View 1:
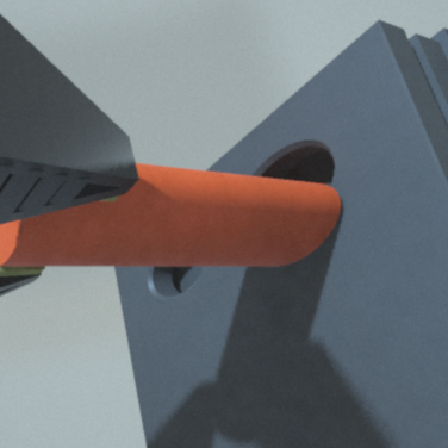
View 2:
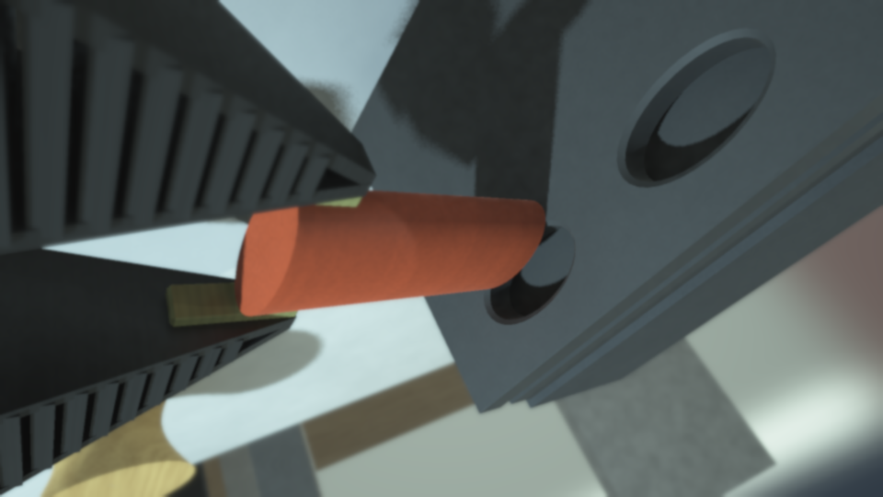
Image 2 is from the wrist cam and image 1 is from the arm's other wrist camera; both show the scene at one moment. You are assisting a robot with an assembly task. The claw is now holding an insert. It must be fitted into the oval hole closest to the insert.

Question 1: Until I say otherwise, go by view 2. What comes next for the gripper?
Swing the insert's back end 3 deg farther from the camera, pivoting on its leading end. Shift the insert 0.6 cm down in the image and 0.5 cm closer to the camera. Then slide it straight in.
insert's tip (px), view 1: (292, 226)
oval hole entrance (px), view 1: (281, 191)
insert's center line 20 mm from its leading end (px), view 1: (205, 222)
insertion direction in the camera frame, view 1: [0.82, 0.02, 0.58]
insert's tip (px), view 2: (504, 246)
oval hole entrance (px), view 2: (525, 274)
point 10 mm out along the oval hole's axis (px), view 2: (491, 277)
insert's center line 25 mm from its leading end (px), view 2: (413, 249)
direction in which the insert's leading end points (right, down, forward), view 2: [0.73, -0.02, 0.68]
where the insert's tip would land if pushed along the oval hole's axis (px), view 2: (506, 246)
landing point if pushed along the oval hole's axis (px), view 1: (295, 226)
